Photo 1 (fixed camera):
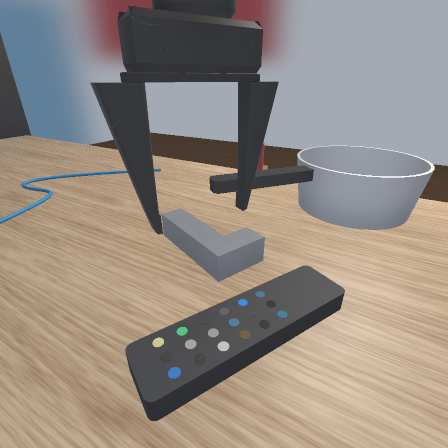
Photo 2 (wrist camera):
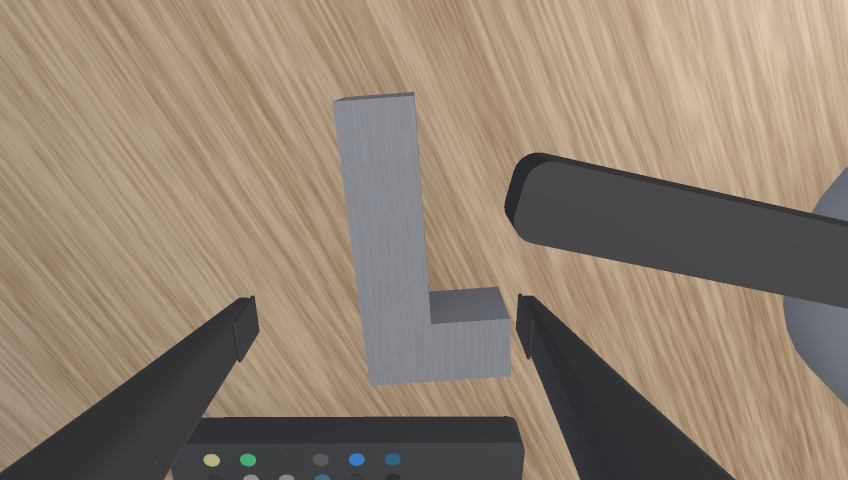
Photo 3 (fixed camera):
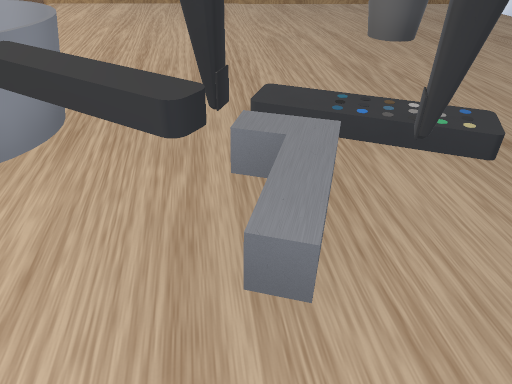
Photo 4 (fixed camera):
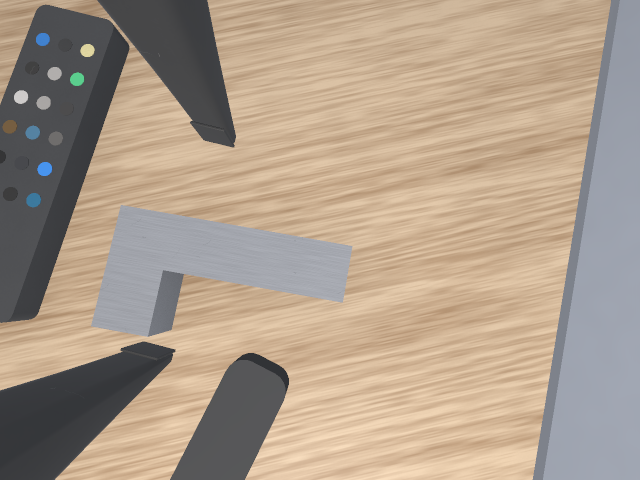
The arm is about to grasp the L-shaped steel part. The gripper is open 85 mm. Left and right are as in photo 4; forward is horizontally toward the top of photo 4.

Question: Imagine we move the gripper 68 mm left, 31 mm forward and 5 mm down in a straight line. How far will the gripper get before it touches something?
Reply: All the way
